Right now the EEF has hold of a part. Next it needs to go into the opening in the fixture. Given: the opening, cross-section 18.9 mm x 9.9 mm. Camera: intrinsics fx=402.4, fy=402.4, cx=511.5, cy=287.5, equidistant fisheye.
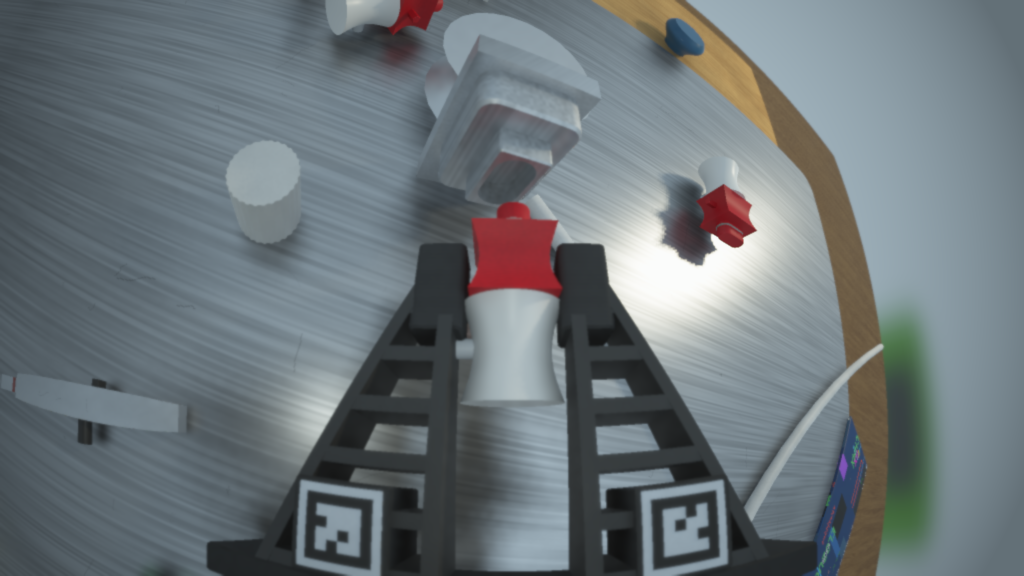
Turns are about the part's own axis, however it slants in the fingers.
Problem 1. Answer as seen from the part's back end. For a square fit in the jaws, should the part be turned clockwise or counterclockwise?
counterclockwise
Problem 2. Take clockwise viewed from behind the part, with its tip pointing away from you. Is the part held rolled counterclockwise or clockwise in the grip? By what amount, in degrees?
clockwise, 3 degrees
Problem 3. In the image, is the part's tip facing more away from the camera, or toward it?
away
